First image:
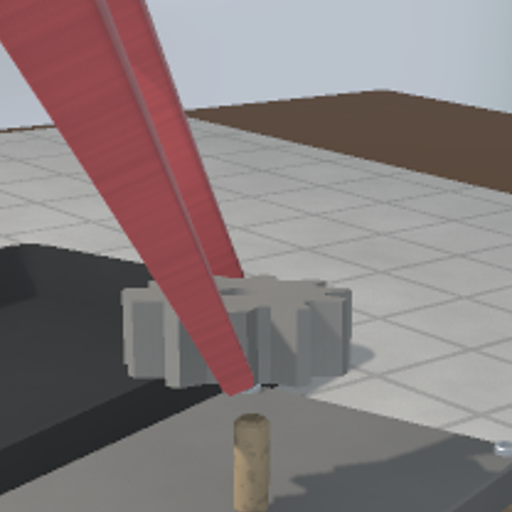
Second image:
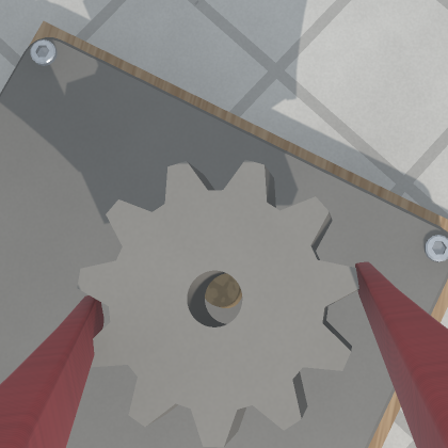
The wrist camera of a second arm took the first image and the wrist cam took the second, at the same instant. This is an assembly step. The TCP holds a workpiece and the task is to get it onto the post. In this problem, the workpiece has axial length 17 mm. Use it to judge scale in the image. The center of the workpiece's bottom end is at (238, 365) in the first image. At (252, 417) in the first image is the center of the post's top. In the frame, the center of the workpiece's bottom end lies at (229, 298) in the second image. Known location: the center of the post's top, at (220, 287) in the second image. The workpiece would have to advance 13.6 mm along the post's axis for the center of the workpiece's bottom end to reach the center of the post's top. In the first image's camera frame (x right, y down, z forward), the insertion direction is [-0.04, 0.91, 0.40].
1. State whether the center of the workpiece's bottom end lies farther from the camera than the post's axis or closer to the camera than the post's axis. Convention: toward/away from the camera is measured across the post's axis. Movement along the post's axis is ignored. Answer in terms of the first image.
closer

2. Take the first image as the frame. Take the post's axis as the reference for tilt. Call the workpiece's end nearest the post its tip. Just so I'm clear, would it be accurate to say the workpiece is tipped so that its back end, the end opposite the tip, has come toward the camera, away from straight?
No

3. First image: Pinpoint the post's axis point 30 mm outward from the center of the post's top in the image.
(253, 292)

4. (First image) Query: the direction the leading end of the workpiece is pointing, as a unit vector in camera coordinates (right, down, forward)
[-0.01, 0.95, 0.30]

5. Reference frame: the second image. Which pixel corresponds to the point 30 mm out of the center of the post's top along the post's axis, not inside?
(209, 279)

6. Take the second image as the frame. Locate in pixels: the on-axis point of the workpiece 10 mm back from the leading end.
(221, 298)

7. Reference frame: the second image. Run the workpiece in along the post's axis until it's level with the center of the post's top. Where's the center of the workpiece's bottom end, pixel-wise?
(232, 300)

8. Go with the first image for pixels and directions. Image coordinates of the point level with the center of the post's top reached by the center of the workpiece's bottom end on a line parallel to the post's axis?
(238, 421)
